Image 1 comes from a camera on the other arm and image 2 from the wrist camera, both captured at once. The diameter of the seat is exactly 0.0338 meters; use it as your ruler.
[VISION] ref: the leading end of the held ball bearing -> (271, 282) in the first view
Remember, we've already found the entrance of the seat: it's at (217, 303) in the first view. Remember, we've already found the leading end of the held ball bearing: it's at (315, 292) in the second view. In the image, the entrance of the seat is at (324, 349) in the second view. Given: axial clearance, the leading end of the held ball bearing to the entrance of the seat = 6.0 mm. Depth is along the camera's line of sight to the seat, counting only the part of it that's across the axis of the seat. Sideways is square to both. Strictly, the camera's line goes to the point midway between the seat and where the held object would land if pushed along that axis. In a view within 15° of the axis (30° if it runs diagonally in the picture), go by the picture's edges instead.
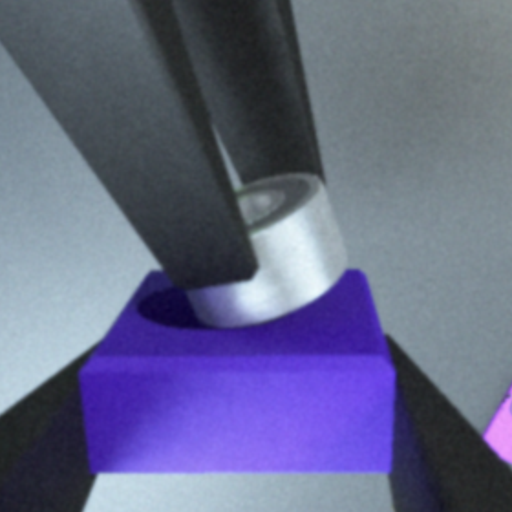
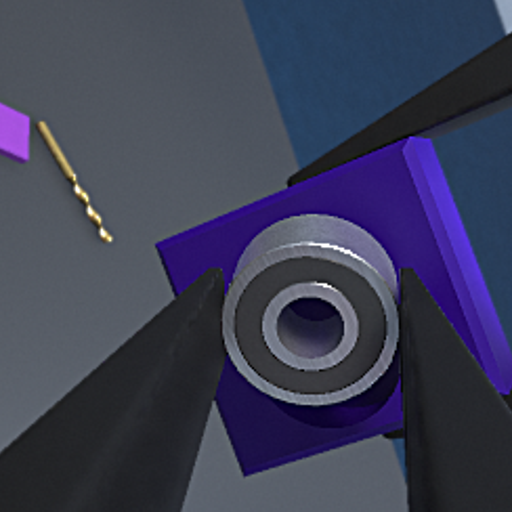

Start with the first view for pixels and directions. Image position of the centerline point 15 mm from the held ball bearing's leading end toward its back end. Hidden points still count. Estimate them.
(243, 216)
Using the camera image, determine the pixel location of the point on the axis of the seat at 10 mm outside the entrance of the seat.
(214, 257)
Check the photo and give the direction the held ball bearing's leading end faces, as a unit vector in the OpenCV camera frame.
[0.34, 0.82, 0.46]
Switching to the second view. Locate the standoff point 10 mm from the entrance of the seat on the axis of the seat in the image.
(308, 359)
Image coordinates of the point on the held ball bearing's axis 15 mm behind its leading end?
(310, 325)
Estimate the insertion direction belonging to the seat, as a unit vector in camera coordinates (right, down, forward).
[0.28, -0.11, 0.95]
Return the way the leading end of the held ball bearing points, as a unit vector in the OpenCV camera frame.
[0.02, -0.37, 0.93]
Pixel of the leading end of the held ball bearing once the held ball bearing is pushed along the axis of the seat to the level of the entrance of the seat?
(324, 288)
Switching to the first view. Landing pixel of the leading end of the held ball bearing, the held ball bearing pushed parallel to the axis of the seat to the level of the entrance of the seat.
(271, 310)
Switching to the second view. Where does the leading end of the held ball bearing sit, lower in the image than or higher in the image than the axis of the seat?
higher
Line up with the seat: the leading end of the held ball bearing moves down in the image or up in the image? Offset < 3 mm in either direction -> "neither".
down
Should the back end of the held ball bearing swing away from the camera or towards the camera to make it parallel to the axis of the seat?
away
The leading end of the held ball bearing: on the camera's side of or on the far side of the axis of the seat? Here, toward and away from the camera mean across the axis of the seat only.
camera's side
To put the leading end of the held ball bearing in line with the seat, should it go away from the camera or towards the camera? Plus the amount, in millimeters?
away, 7 mm
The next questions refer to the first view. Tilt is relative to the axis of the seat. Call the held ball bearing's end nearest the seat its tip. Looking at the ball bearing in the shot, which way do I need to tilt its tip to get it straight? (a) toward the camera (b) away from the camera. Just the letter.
a
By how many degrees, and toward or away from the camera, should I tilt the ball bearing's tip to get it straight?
7 degrees, toward the camera.
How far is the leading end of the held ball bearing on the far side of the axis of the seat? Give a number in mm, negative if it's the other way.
-6
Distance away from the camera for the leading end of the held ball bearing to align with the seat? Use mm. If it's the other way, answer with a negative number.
6
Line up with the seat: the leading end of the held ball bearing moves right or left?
left
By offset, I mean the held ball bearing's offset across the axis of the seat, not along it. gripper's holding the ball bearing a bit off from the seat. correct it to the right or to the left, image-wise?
to the left
